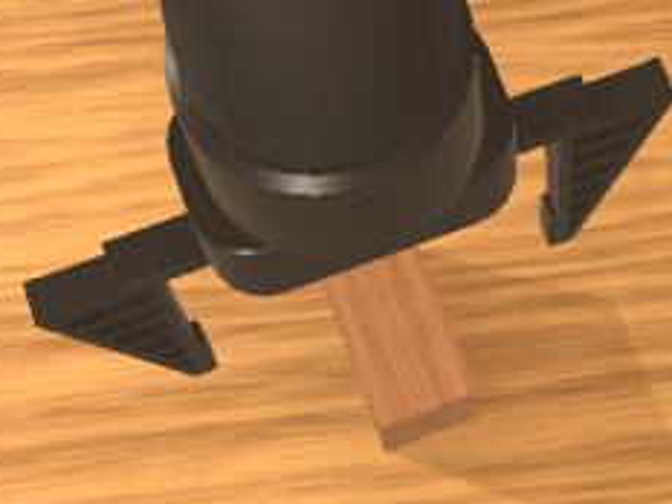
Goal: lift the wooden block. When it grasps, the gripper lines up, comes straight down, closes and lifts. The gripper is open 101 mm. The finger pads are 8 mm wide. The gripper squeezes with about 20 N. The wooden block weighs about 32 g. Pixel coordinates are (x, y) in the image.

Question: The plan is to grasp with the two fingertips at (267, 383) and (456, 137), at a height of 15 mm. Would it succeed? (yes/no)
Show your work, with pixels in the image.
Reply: Way in: clear.
The fingers overlap it by 12 mm from their tips.
They meet a corner or a slope.
That's too steep for friction to hold.
Answer: no
